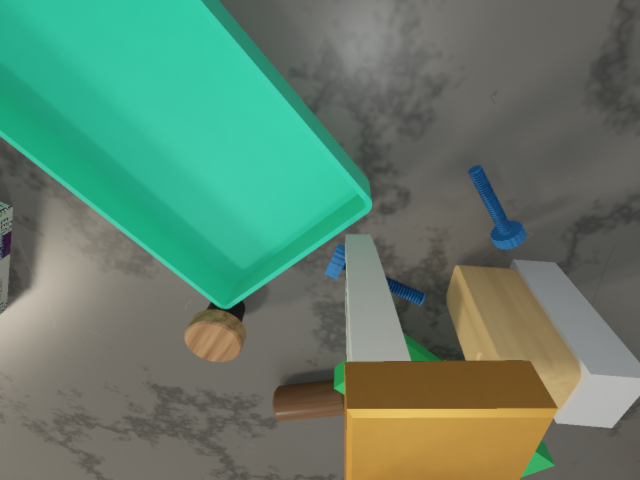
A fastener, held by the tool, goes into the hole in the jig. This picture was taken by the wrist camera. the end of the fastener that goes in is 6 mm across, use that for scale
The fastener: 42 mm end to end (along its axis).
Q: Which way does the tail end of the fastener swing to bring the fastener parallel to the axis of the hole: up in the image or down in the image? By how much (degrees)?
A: 20° down

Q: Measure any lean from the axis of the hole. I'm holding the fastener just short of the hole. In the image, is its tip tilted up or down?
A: Down

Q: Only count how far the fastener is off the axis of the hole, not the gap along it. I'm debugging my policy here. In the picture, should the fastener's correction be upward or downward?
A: Downward

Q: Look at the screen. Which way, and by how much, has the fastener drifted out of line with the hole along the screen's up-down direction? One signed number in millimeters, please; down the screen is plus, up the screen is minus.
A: -24 mm

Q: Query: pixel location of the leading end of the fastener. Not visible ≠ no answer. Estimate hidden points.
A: (422, 299)

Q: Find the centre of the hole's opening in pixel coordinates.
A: (480, 362)

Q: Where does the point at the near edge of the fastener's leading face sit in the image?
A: (424, 298)

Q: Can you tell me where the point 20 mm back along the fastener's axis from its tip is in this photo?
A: (378, 279)

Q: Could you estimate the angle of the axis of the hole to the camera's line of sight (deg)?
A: 68

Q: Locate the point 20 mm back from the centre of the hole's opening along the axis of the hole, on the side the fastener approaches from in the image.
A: (431, 358)

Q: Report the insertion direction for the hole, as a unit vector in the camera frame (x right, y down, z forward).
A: [1.00, 0.07, -0.04]

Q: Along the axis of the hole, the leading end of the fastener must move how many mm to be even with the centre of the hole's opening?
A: 25 mm

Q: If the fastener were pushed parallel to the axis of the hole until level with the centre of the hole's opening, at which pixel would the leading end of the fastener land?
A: (482, 303)

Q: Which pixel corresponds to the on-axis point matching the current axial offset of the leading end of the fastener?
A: (419, 357)
